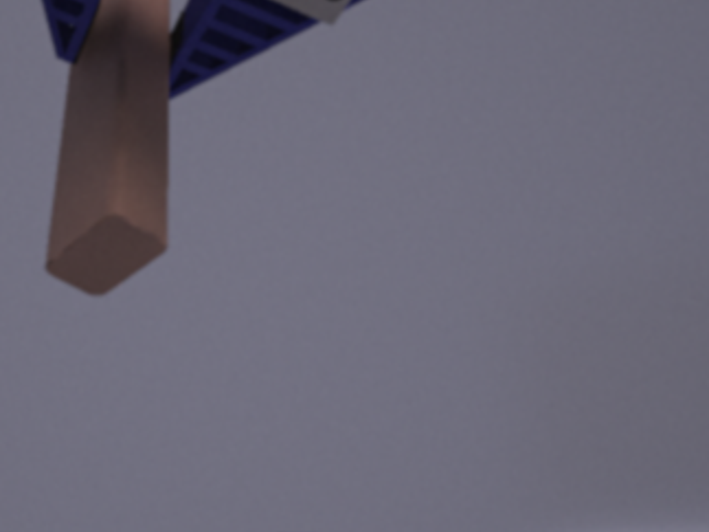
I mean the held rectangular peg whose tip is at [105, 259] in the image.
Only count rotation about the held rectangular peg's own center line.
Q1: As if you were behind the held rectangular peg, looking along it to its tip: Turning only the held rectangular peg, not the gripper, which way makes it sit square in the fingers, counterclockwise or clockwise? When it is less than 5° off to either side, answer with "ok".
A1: clockwise
